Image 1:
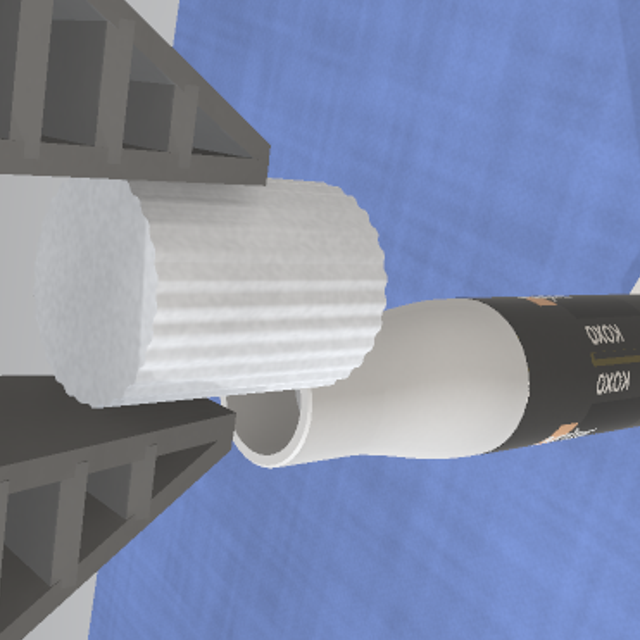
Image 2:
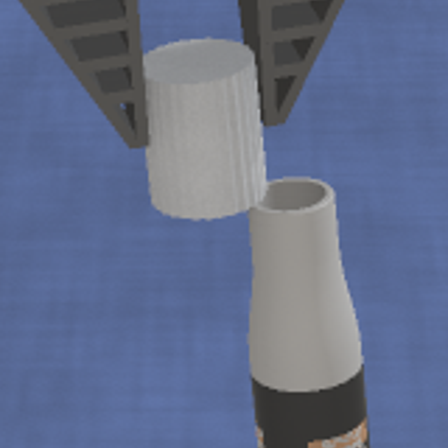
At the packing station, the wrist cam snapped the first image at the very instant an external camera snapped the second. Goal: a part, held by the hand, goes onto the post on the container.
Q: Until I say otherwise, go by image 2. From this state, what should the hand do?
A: Shift the part 15.1 mm right and 3.6 mm to the near side. Then guide it straight on.
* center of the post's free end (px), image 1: (261, 396)
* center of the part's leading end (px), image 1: (312, 284)
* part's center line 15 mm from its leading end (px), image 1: (199, 285)
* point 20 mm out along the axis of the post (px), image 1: (110, 411)
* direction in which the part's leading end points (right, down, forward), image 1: [0.77, -0.01, 0.64]
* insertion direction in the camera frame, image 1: [0.77, -0.01, 0.64]
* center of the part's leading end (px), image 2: (209, 194)
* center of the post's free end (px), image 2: (290, 195)
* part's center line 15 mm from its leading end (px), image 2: (201, 121)
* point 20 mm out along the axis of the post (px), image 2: (281, 97)
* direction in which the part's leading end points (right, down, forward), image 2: [0.12, 0.91, 0.40]
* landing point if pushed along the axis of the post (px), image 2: (209, 195)
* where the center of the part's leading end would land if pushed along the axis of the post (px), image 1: (313, 284)

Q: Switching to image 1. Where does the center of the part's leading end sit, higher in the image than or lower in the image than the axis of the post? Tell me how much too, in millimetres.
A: 12.1 mm higher

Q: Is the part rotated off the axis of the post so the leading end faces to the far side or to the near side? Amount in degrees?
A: 0 degrees

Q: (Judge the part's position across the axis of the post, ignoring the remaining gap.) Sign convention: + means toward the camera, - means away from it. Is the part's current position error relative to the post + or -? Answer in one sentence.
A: The error is +.

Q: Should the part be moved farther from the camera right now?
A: Yes
